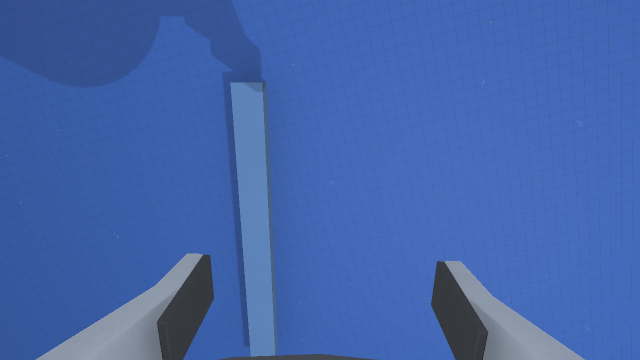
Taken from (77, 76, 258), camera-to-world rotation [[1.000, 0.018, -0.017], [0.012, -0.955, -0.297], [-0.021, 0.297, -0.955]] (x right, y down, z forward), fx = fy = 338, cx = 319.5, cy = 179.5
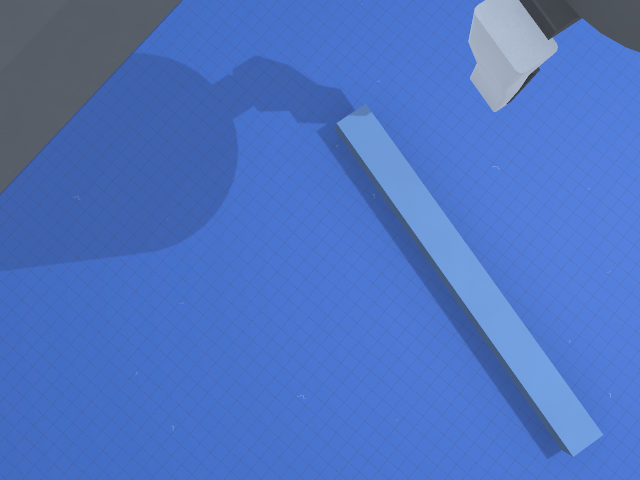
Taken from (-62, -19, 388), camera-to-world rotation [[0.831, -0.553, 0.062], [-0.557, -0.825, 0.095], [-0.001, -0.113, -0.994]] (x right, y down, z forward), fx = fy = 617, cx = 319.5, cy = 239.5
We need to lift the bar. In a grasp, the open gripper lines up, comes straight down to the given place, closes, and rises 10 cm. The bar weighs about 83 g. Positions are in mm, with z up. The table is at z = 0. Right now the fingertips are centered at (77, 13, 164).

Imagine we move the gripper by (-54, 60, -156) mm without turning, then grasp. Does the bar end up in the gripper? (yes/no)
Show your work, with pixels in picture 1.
Open fingertips: (202, 77) and (301, 79)
Their height above the table: 8 mm
Way in: clear.
The fingers overlap it by 10 mm from their tips.
Width at the pads: 21 mm
Once gripped, the pads press on it head-on.
Weight: about 83 g
Center of mass: (258, 236), 120 mm horizontally from the middle of where it's gripped
The pads can hold that.
Answer: yes

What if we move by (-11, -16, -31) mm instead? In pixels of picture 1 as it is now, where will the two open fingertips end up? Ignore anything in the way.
(214, 267) and (380, 272)

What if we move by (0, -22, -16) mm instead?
(230, 302) and (414, 308)
